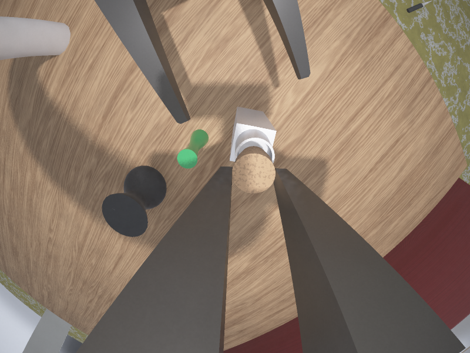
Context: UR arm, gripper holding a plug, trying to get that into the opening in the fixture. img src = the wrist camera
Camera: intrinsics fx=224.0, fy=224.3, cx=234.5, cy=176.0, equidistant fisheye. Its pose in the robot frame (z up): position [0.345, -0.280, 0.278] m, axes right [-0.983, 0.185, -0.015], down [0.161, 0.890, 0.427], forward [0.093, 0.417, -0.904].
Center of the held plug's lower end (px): x=253, y=159
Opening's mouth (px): x=254, y=157
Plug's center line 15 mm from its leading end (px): x=253, y=167
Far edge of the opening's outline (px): x=257, y=173
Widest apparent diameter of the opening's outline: 35 px
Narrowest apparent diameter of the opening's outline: 33 px
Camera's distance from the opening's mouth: 15.9 cm
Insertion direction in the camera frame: [0.02, -0.43, 0.90]
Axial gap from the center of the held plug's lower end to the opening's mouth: 5.1 mm
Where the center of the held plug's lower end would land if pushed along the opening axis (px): x=252, y=156
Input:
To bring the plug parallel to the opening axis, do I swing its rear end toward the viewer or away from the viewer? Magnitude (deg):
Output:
0.9° away
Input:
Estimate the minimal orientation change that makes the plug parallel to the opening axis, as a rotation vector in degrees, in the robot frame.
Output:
[-1, -3, 0]
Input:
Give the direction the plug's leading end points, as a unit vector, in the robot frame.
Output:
[-0.05, 0.02, -1.00]
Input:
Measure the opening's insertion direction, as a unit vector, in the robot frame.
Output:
[0.00, 0.00, -1.00]
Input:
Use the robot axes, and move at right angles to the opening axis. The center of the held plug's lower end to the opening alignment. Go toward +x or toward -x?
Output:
-x
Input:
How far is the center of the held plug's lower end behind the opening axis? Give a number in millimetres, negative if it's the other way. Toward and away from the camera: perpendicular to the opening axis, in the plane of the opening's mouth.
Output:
-0.4
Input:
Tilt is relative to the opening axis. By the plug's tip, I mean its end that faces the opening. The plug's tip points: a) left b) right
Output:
b
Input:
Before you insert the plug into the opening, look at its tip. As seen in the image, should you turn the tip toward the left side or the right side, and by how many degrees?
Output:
The left side, 2.9 degrees
